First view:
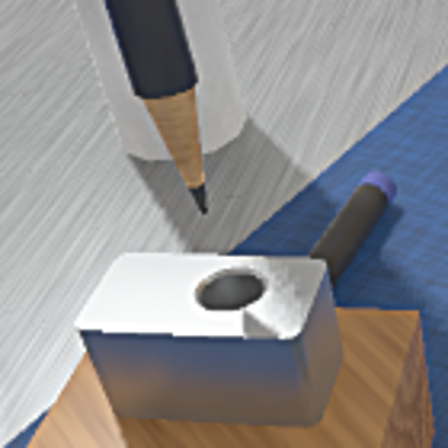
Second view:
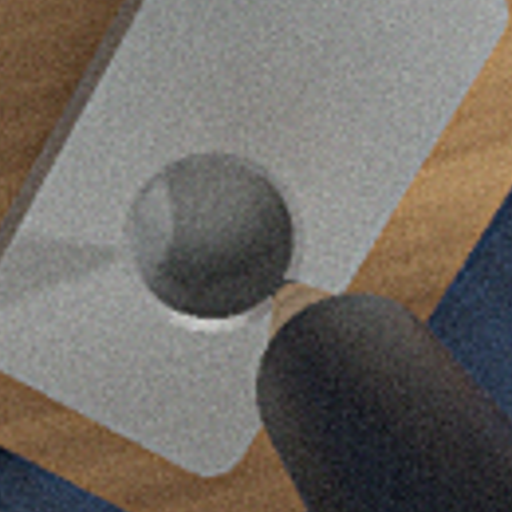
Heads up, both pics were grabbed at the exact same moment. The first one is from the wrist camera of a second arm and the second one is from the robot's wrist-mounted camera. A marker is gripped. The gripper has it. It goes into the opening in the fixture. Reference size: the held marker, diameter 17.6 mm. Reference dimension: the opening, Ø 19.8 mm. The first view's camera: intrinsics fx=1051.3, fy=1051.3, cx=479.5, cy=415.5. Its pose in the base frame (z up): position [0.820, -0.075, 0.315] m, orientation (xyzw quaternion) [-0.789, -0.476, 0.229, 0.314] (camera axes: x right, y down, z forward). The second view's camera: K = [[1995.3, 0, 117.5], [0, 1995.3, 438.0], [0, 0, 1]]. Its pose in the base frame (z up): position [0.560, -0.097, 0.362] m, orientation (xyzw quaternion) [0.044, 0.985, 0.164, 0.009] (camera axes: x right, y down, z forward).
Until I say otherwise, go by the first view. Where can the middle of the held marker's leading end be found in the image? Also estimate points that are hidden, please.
[204, 212]

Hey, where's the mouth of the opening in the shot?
[230, 289]

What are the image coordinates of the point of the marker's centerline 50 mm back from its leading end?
[153, 41]

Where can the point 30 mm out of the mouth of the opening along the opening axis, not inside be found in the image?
[206, 204]

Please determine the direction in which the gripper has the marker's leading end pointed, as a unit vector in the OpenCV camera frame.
[0.10, 0.77, 0.63]

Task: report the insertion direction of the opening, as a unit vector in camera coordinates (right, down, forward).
[0.06, 0.71, 0.70]

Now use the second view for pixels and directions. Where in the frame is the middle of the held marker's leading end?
[280, 285]

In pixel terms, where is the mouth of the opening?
[213, 243]

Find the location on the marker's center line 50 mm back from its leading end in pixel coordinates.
[378, 425]

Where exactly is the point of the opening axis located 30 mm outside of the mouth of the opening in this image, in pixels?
[225, 308]

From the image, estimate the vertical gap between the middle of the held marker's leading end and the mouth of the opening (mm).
23.8 mm

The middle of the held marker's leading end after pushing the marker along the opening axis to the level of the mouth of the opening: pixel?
[266, 235]

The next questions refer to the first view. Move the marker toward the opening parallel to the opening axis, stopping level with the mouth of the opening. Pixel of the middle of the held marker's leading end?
[223, 278]

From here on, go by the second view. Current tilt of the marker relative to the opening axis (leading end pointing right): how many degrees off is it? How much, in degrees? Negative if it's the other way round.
-5

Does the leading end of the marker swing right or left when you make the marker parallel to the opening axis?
right
